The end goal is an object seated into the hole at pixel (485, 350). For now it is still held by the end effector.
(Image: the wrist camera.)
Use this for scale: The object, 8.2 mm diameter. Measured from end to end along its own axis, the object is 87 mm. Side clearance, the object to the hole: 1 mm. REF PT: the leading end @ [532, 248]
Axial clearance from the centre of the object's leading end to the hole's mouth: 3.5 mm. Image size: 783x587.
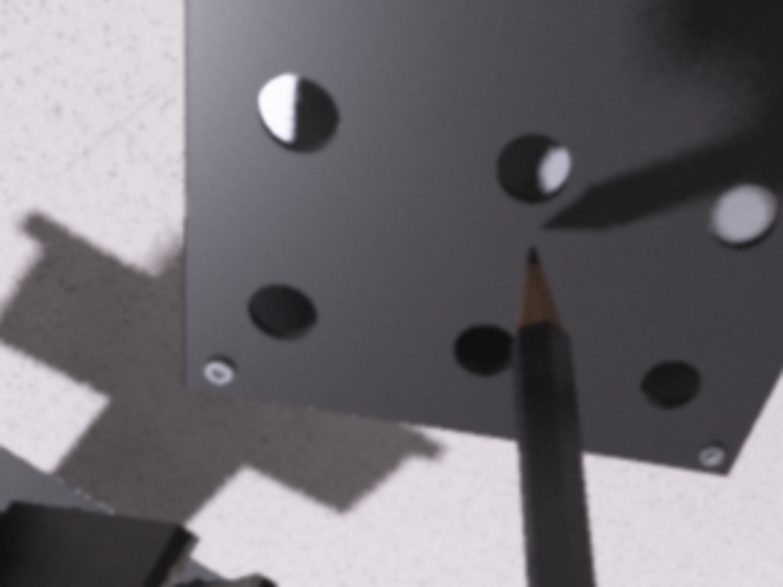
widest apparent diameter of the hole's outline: 65 px
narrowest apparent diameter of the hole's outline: 52 px
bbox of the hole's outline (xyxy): [453, 324, 517, 376]
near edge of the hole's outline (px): [484, 323]
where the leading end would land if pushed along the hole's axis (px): [531, 234]

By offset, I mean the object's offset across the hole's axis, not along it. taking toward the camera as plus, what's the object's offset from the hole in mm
+20.2 mm

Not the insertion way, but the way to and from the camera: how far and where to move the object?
20.2 mm farther from the camera

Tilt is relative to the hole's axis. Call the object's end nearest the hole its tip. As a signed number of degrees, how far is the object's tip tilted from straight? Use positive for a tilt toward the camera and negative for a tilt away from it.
+7°

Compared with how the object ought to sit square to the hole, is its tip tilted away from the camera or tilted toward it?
Toward it

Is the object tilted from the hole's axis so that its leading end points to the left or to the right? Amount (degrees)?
left, 1°
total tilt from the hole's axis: 7°
